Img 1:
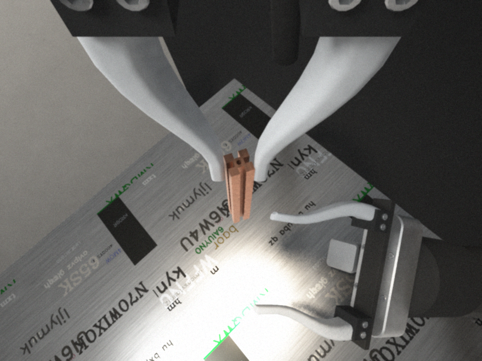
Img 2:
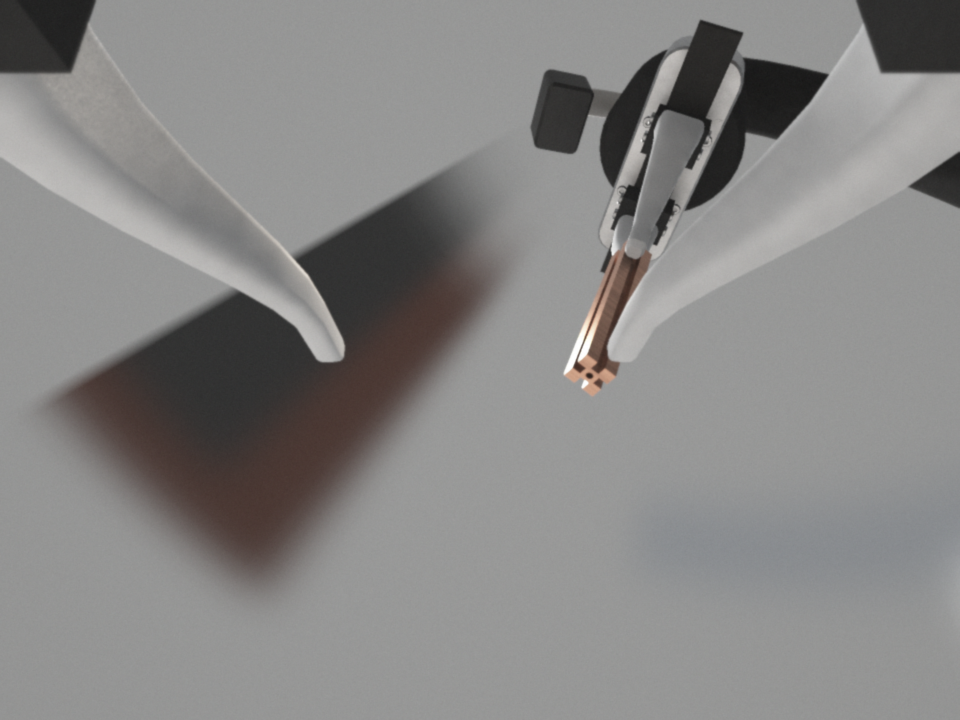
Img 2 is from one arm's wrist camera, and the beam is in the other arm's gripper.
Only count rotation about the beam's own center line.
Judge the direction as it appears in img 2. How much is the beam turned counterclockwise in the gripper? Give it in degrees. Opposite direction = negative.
-20
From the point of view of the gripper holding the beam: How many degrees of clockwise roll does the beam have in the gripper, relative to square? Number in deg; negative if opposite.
-20
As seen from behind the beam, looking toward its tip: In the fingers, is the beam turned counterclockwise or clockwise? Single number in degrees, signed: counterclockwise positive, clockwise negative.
20
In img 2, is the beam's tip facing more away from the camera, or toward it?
Toward
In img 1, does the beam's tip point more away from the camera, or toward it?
Away
